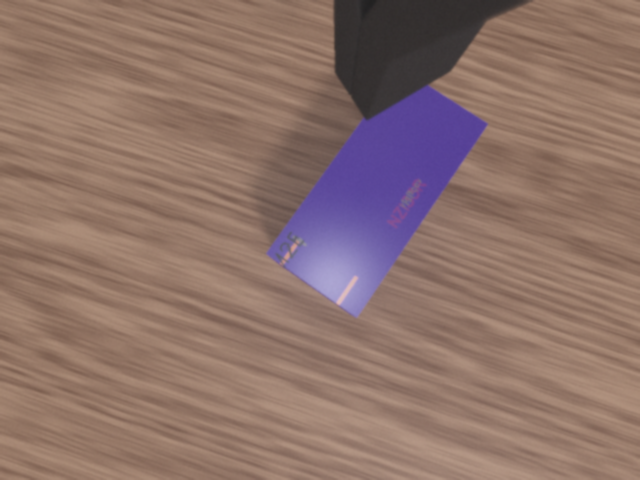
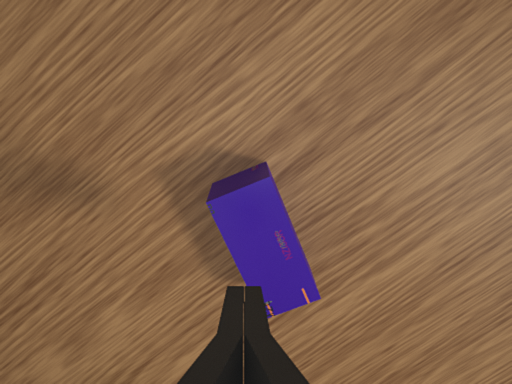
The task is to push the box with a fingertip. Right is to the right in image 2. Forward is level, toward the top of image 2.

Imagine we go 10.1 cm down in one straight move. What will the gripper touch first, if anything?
The box
